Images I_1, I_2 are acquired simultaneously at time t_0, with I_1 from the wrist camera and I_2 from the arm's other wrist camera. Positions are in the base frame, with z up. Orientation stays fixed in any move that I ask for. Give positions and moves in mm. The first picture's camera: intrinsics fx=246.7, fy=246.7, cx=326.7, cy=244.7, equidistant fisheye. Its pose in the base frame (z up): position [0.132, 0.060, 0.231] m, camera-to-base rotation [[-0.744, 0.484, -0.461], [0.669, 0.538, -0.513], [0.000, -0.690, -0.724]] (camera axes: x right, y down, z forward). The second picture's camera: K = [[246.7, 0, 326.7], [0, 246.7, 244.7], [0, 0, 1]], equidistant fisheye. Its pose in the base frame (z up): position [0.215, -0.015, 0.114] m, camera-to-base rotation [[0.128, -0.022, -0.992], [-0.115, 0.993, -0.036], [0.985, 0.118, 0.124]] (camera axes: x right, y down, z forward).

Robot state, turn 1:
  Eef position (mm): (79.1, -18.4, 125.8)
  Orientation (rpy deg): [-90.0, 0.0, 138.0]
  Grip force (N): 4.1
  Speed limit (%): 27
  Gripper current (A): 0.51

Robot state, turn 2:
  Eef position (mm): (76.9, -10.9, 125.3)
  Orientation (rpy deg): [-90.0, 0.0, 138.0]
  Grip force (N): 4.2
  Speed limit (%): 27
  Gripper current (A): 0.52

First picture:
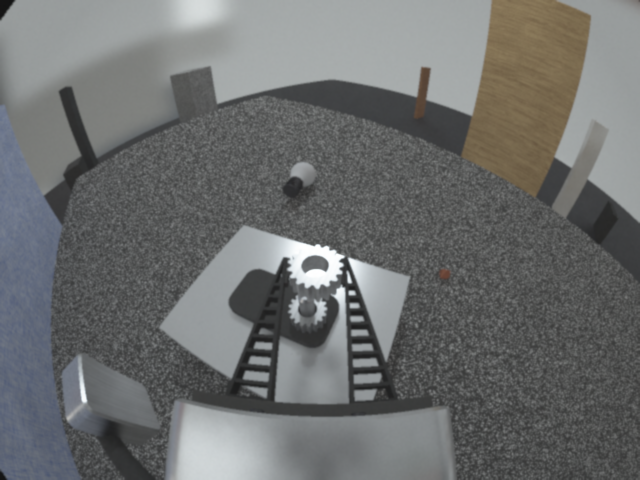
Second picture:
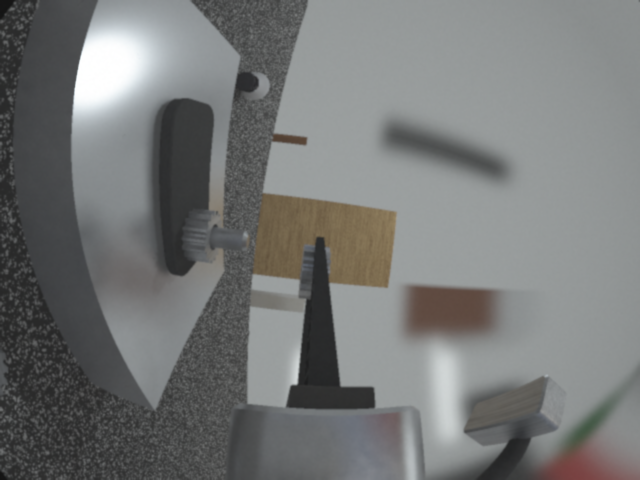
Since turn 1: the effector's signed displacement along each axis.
(-2.2, 7.5, -0.5)

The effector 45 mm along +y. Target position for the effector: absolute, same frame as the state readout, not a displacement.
(76.9, 34.1, 125.3)
